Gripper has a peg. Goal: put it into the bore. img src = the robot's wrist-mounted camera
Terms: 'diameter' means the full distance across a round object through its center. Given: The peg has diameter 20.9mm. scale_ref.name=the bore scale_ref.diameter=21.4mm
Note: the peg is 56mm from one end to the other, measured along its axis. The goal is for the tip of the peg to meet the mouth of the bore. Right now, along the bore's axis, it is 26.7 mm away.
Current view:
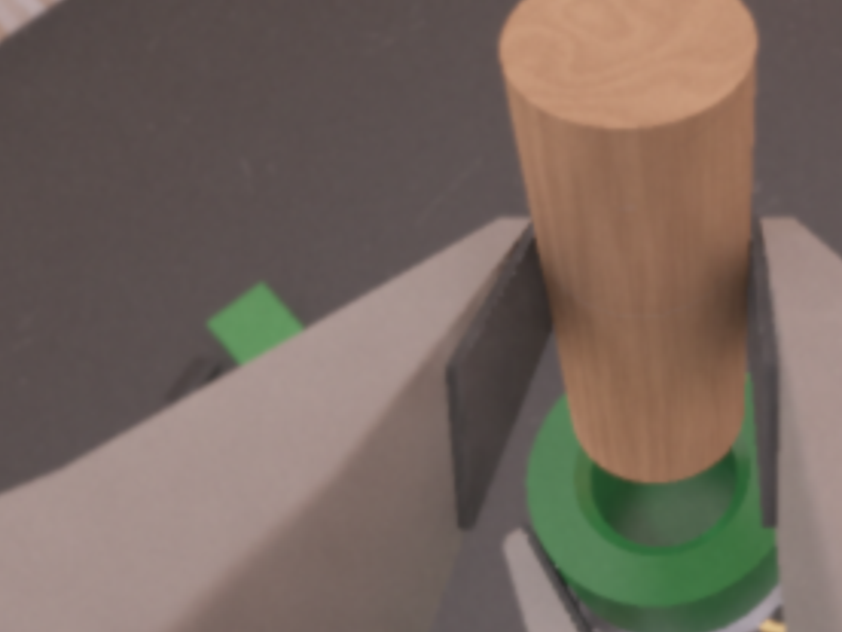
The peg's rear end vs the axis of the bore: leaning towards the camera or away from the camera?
Away

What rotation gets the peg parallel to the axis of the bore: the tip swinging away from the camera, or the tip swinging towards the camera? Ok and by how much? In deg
Away, 5°

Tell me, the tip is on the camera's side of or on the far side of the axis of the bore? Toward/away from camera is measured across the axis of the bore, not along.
Camera's side

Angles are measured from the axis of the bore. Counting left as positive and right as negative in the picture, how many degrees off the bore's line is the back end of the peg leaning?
-7°

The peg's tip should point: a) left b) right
b

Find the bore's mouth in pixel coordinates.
x=661, y=469

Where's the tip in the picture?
x=658, y=405

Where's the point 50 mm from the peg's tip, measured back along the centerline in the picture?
x=633, y=92

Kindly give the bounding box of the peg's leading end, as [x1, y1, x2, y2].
[571, 335, 743, 482]

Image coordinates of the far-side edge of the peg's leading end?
x=635, y=338

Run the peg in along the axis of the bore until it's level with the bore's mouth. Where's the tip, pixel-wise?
x=682, y=486
